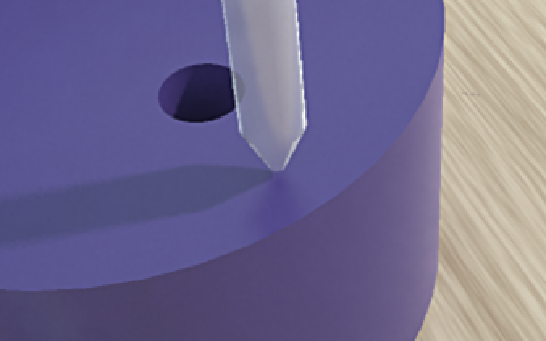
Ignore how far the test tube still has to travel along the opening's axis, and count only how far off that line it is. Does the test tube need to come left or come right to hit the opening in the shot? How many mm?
Left, 8.4 mm
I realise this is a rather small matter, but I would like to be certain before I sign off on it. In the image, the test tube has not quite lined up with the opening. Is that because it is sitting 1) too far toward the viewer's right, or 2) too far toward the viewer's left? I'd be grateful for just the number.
1
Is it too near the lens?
Yes
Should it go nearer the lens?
No
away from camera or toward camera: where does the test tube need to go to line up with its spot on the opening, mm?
away from camera, 16.8 mm
